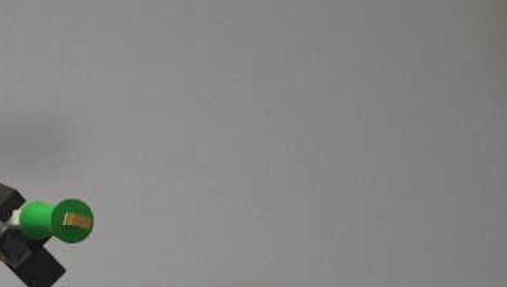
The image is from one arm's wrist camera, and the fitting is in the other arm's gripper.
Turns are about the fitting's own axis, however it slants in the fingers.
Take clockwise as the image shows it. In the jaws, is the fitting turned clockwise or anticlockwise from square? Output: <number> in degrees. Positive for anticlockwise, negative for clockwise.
31
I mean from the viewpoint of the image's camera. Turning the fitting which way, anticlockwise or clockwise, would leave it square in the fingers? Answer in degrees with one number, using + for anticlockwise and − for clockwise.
-31
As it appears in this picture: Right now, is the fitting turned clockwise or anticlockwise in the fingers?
Anticlockwise
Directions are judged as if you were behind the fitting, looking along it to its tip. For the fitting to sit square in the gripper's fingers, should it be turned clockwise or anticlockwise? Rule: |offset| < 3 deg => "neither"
Anticlockwise
